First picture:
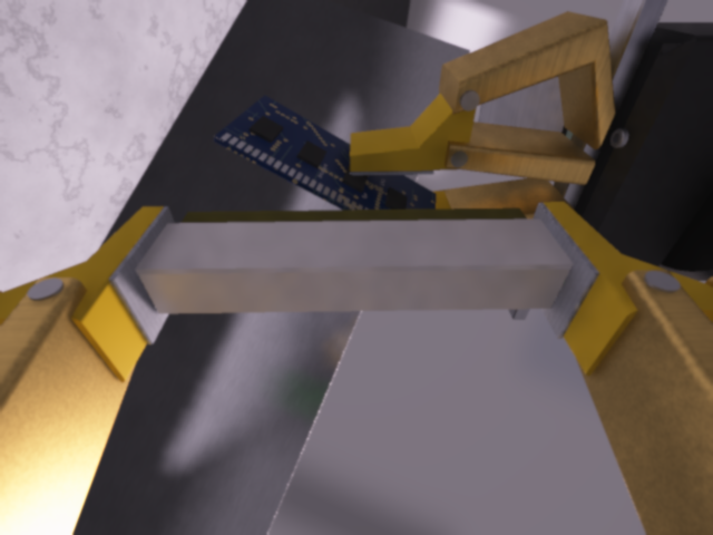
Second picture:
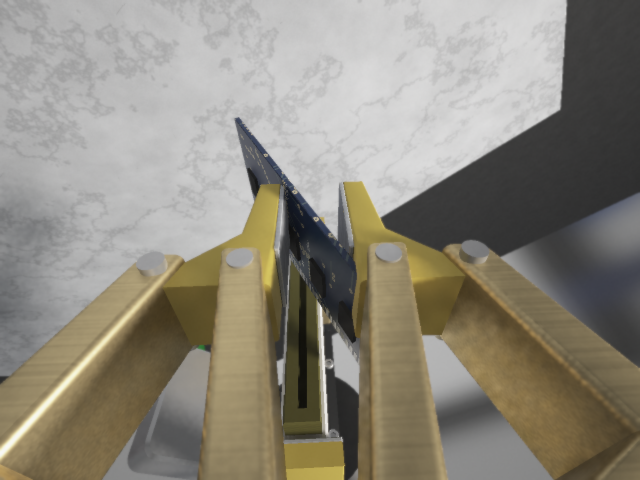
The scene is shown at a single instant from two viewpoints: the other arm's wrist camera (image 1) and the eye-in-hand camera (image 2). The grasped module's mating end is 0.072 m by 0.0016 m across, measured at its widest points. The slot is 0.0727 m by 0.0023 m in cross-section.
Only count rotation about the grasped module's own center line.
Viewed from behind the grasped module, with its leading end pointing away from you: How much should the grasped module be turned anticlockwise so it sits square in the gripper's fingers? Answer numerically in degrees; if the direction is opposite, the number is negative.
-27.7
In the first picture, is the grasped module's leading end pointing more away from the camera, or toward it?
Toward
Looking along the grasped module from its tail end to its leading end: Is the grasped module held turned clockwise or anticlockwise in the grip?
Anticlockwise
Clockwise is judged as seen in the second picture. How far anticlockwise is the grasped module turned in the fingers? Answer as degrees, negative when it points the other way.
27.7
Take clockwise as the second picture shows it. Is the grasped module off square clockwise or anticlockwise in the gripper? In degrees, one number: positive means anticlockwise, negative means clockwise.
27.7
